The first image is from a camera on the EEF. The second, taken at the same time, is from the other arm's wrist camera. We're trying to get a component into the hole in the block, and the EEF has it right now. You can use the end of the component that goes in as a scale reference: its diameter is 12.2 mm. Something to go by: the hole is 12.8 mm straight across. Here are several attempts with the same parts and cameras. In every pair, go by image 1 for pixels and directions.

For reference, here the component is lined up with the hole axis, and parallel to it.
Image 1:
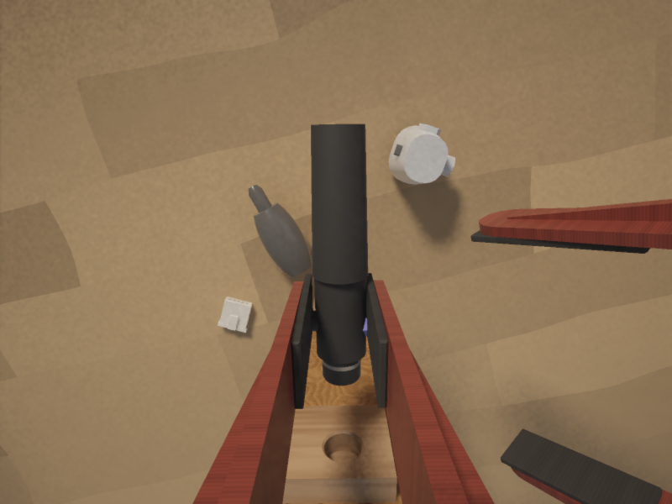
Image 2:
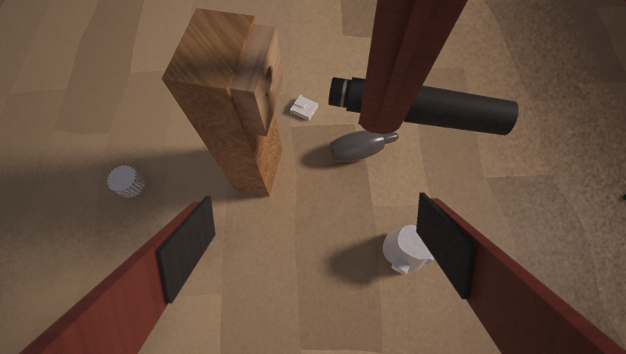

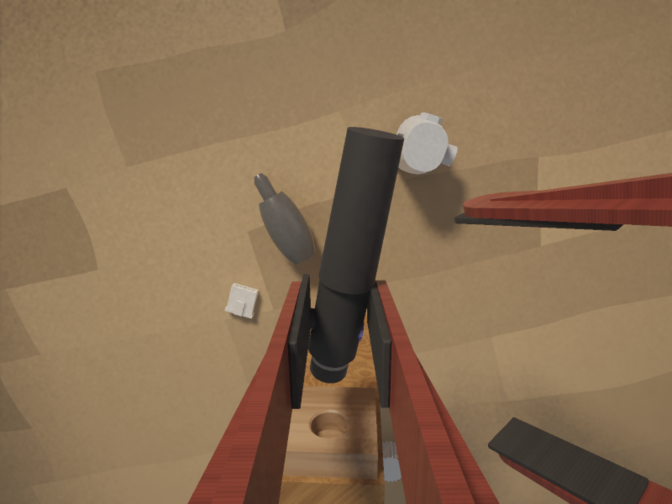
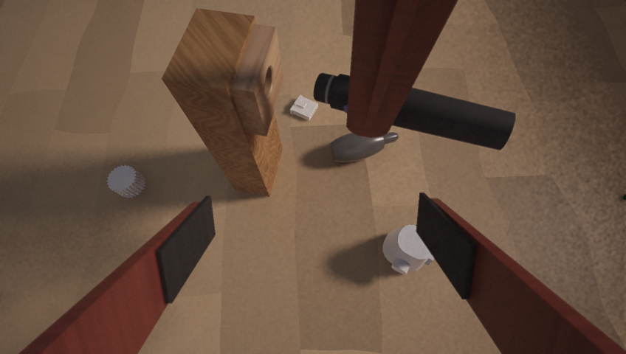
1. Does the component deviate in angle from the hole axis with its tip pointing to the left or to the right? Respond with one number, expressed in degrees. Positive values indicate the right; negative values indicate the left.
-10
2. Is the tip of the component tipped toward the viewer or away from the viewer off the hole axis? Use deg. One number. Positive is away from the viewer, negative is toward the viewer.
+8
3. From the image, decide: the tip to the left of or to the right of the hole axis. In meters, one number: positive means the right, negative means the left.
+0.0001
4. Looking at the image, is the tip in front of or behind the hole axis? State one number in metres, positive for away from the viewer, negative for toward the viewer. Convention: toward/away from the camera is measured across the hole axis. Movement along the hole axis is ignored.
-0.0021
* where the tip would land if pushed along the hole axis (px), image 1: (329, 427)

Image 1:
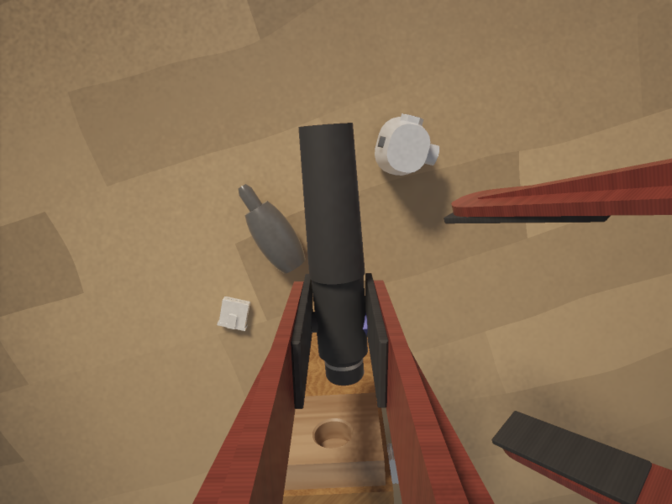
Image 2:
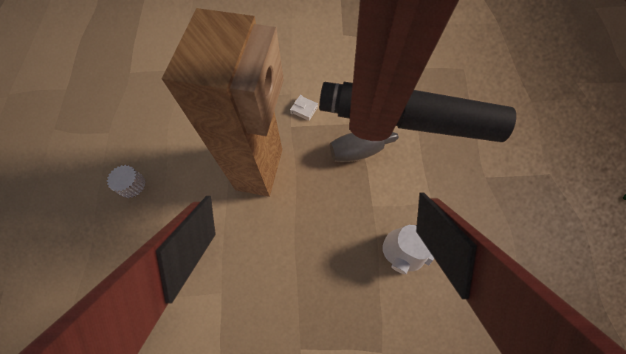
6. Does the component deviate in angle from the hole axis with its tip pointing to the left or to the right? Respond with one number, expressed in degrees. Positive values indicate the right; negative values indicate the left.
0
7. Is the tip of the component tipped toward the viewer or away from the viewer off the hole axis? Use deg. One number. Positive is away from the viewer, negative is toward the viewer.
0
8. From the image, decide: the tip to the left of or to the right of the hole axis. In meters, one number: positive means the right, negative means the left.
+0.0057
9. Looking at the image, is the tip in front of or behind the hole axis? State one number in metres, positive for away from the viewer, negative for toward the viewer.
-0.0036
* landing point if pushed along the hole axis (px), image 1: (349, 438)

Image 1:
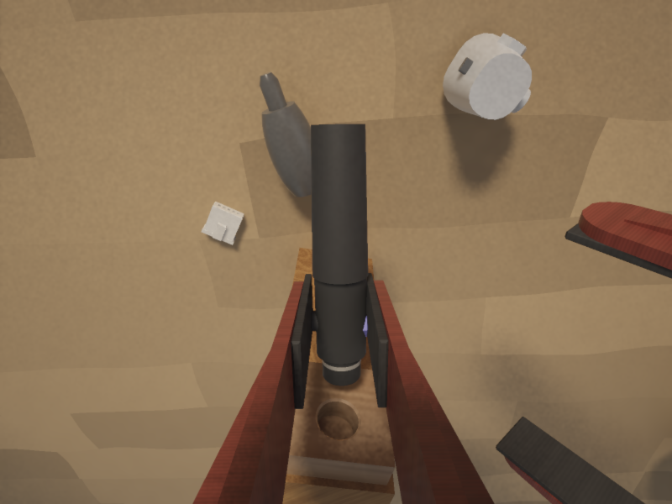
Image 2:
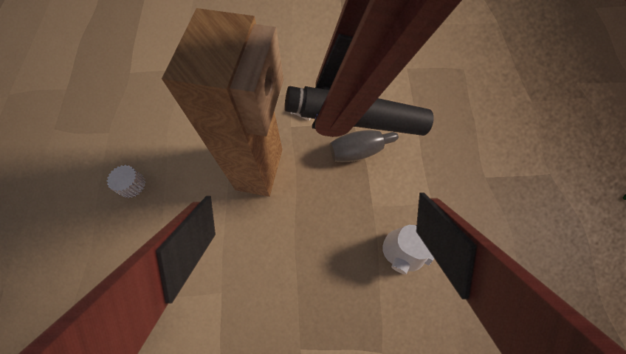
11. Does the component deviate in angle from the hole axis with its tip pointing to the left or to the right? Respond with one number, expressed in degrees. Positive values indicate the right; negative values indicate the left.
+14
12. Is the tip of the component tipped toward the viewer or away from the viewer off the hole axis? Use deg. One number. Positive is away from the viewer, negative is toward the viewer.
-14
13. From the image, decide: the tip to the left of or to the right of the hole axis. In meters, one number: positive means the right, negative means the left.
-0.0027
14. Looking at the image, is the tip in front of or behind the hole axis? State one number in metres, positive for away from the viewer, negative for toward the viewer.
+0.0104
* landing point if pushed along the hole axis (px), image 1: (337, 388)

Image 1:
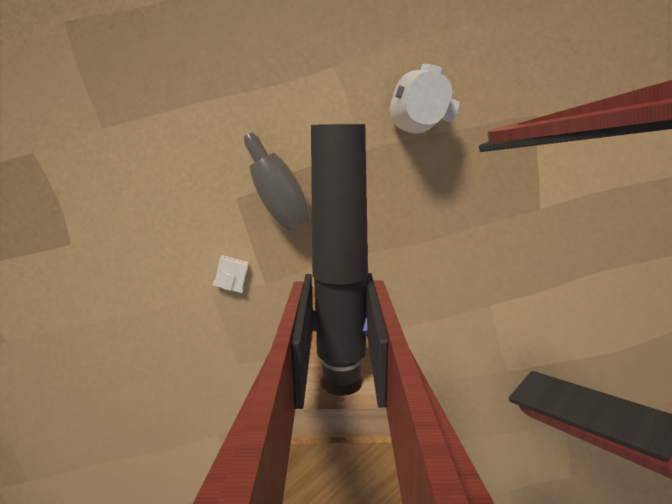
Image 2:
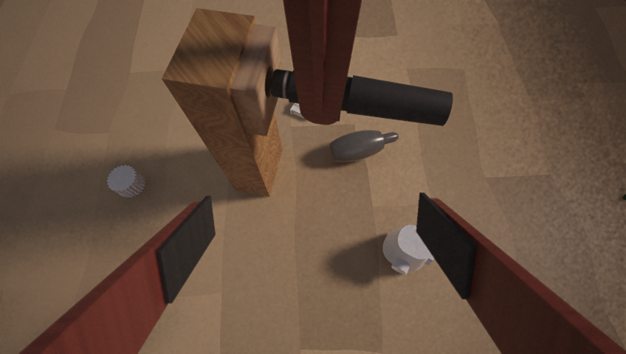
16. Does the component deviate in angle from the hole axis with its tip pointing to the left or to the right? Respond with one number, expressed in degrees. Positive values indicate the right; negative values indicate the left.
0
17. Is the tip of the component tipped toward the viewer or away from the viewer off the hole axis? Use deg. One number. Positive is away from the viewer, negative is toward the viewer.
0
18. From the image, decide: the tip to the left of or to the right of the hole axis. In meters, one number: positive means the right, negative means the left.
0.0000
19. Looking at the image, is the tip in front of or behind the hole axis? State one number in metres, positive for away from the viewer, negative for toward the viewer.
+0.0002
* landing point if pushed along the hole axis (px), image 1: (341, 380)
